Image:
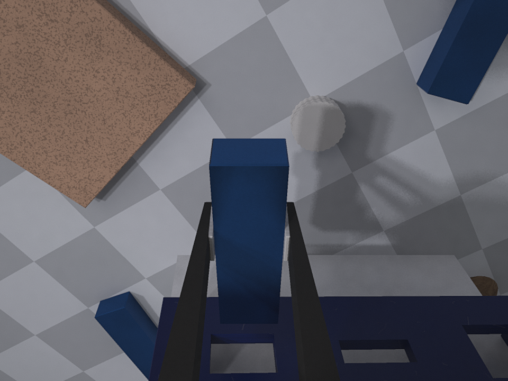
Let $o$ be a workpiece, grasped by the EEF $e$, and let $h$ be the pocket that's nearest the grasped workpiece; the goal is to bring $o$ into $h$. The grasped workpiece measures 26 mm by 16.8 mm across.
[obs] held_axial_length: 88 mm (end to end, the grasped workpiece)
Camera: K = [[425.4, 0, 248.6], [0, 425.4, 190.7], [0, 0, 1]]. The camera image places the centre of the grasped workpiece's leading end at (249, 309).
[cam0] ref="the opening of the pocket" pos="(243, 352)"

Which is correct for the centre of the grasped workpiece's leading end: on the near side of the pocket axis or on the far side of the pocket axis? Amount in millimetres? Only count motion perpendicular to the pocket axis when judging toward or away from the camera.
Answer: far side, 6.1 mm
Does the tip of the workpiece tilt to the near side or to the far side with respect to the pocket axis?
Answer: far side
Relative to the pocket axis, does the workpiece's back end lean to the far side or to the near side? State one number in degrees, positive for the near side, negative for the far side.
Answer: 7
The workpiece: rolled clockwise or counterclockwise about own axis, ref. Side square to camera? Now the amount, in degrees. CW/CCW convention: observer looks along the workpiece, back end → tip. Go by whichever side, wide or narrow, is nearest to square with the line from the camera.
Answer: 0 degrees
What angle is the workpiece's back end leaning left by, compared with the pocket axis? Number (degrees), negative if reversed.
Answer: 2
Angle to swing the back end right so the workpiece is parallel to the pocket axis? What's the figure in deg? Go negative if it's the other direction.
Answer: 2
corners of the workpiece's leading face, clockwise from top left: (223, 295), (274, 295), (276, 323), (221, 323)
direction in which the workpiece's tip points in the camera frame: [0.00, 0.78, 0.62]
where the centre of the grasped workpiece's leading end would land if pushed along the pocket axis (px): (247, 342)
